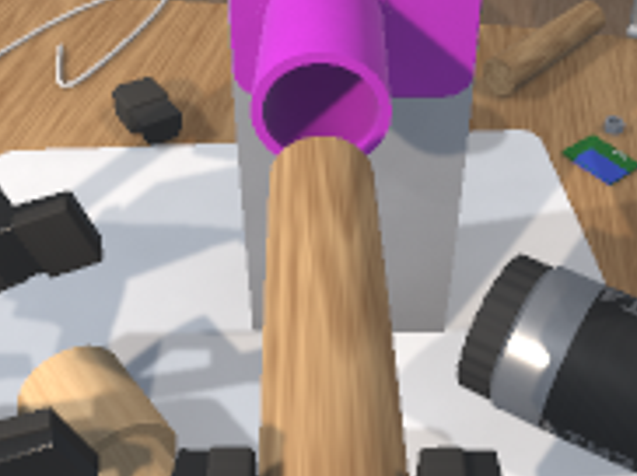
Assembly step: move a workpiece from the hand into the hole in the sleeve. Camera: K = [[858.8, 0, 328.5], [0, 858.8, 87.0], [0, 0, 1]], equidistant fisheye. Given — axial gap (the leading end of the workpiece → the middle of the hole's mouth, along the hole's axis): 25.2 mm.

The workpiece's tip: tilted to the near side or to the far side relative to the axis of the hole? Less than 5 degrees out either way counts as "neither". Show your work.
If it were straight, the workpiece would be seen about 38° from end-on
It's seen about 37° from end-on
Its tail end leans 38 - 37 = 1° to the near side, so its tip points to the far side
Answer: neither
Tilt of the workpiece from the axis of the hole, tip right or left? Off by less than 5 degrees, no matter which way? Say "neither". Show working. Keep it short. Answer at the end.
Tip at (321, 179)
50 mm back along its center line: (329, 368)
If it were straight, that would be at (316, 372)
The difference has a component of 12.1 px right
At about 6.3 px/mm, that's 12.1 / 6.3 = 1.9 mm
Its tail end leans asin(1.9 / 50) = 2° that way, so its tip points left
Answer: neither
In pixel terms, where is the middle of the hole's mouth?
(320, 113)
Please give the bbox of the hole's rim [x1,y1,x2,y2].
[262, 63, 379, 160]
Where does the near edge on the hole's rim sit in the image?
(322, 63)
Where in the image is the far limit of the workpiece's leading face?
(320, 219)
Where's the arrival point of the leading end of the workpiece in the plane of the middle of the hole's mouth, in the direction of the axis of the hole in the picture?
(323, 110)
